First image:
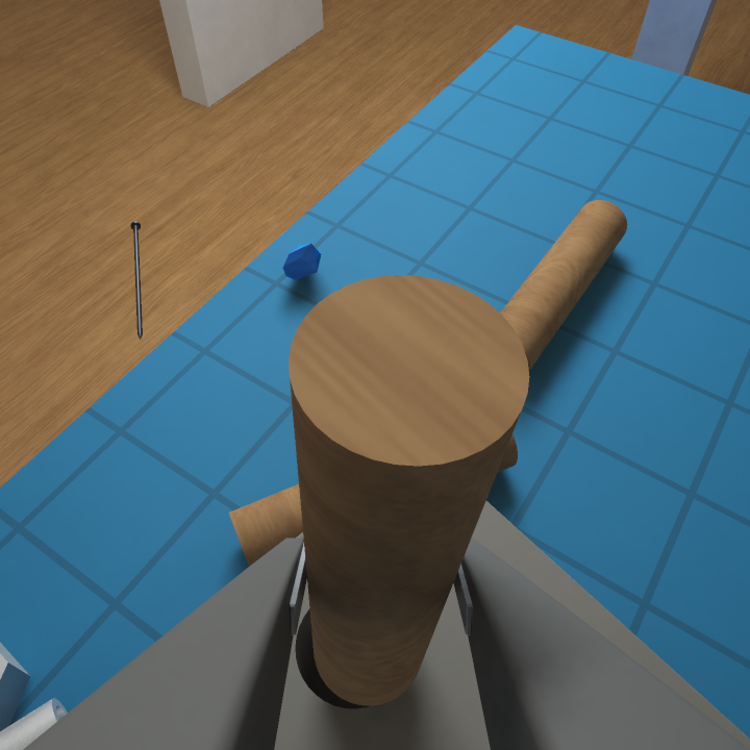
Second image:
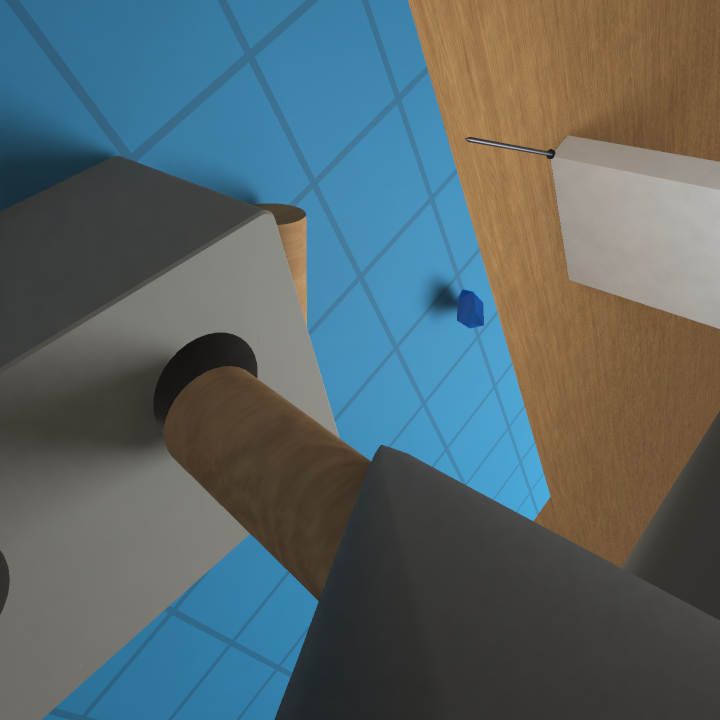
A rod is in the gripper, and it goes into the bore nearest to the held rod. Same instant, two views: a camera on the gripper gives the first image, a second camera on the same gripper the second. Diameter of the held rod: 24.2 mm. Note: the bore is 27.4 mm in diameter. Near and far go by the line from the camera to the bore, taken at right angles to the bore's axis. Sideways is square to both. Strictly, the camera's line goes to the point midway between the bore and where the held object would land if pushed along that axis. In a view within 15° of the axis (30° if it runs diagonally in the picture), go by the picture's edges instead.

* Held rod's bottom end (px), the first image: (368, 646)
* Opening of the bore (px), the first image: (354, 644)
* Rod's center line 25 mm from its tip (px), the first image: (373, 609)
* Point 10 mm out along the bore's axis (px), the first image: (353, 631)
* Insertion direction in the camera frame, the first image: [0.00, 0.61, 0.80]
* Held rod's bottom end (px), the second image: (214, 416)
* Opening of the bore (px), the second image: (208, 389)
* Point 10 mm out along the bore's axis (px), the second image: (234, 407)
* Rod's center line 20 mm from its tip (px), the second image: (270, 463)
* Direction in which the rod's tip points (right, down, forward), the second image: [-0.68, -0.41, 0.61]
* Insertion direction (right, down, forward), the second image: [-0.70, -0.37, 0.61]
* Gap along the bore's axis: 7.7 mm
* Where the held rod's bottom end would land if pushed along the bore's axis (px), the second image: (195, 402)
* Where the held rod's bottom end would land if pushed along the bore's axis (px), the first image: (368, 655)
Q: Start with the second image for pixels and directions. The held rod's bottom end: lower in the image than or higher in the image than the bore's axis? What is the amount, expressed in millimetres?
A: 4.1 mm lower
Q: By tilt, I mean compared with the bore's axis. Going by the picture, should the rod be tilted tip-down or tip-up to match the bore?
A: tip-down
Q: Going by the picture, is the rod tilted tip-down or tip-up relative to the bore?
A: tip-up
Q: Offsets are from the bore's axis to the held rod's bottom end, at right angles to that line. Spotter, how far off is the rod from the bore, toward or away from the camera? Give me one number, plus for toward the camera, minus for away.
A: +0.7 mm
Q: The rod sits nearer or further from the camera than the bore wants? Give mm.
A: Nearer, 0.7 mm.
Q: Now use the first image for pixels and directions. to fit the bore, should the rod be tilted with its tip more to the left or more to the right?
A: right
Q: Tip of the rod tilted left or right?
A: Left
